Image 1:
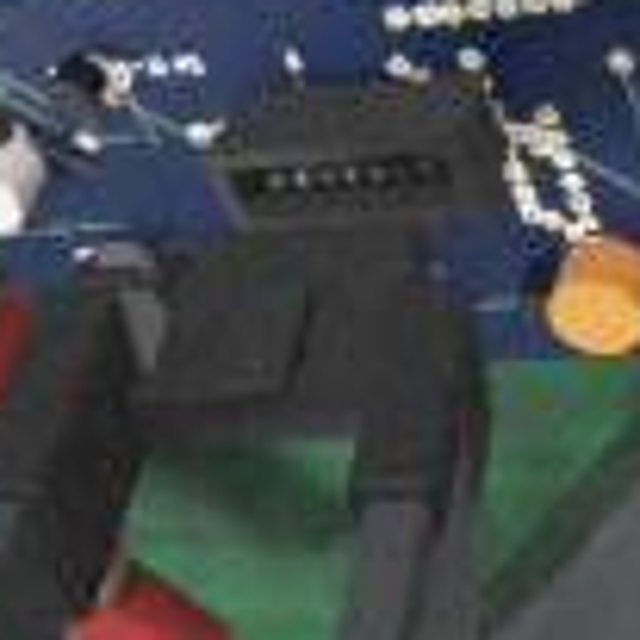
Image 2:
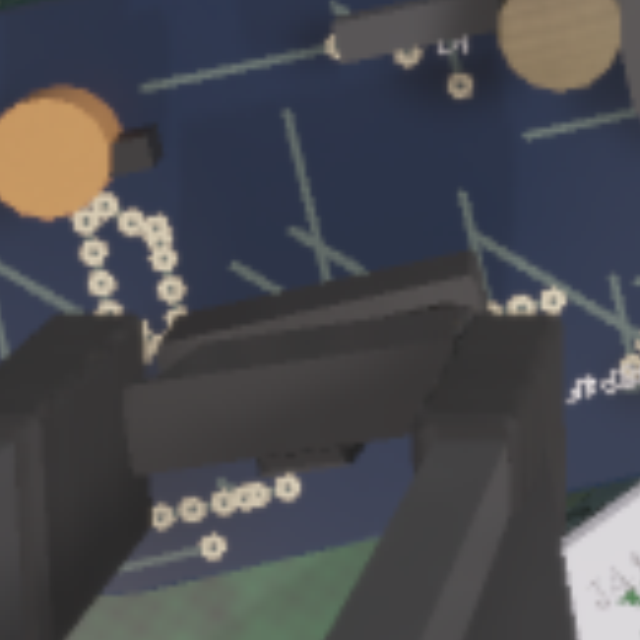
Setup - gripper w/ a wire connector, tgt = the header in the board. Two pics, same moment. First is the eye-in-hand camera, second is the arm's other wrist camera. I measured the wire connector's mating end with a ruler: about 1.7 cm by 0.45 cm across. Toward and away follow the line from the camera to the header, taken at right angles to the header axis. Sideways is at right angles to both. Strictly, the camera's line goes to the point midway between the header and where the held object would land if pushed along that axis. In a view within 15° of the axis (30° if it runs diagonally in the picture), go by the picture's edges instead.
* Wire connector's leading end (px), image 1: (315, 242)
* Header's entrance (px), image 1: (344, 188)
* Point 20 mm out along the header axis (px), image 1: (257, 379)
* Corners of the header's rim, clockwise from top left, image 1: (223, 170), (443, 151), (466, 205), (249, 222)
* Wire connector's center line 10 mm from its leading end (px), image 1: (286, 348)
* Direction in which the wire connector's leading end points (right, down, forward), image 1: [0.05, -0.78, 0.62]
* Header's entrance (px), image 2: (328, 368)
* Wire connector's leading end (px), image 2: (341, 359)
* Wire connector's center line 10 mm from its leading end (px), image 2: (313, 387)
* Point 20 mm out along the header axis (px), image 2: (299, 464)
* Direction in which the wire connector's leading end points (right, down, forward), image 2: [-0.05, -0.03, 1.00]
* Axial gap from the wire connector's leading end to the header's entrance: 4 mm
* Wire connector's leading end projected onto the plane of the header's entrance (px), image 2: (346, 341)
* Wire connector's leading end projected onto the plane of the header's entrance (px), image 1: (333, 204)
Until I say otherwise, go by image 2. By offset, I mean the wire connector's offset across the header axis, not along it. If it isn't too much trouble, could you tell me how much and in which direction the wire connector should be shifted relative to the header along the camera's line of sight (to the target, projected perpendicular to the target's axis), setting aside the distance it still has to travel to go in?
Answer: 2 mm away from the camera
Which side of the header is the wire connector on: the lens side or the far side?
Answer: the lens side
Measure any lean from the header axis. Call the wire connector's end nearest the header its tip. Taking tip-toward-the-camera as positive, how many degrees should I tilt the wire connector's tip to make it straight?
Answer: 4 degrees
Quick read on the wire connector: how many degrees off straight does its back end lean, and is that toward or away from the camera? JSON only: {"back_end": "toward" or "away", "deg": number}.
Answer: {"back_end": "toward", "deg": 4}
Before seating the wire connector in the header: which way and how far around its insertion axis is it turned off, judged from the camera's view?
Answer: clockwise 4°
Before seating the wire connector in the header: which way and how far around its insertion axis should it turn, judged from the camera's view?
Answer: counterclockwise 4°
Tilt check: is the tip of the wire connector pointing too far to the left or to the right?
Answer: right
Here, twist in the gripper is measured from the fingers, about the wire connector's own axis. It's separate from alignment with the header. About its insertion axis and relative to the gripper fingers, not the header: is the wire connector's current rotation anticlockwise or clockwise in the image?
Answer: anticlockwise
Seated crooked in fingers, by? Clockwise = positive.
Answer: -8°
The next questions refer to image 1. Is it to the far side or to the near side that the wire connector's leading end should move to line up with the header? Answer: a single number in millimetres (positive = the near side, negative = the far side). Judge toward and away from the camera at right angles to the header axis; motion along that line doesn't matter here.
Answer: +2
